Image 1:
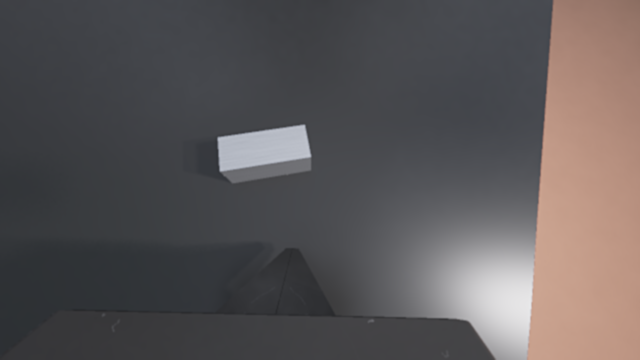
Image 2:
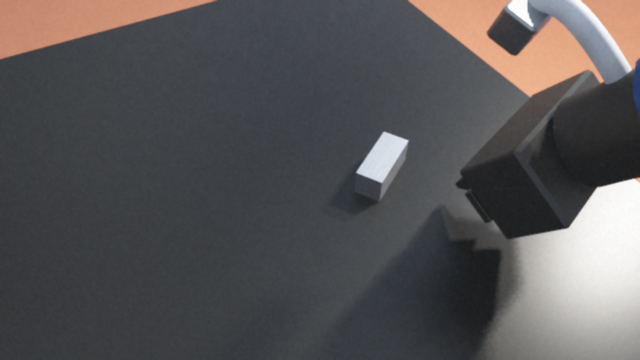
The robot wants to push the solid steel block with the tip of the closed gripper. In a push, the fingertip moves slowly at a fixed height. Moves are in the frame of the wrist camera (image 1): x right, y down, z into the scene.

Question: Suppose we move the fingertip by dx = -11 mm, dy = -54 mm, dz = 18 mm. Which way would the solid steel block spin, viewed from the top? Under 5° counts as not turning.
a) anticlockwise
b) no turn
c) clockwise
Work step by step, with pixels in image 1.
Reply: The push goes from [292, 250] to [278, 154].
In image 1, it goes mostly up.
The center of mass is at [267, 155]. Projected to the push's height, it's at [266, 151].
The push's line passes right of the center of mass.
Pushing up, right of the center of mass, turns it counterclockwise.
Answer: a
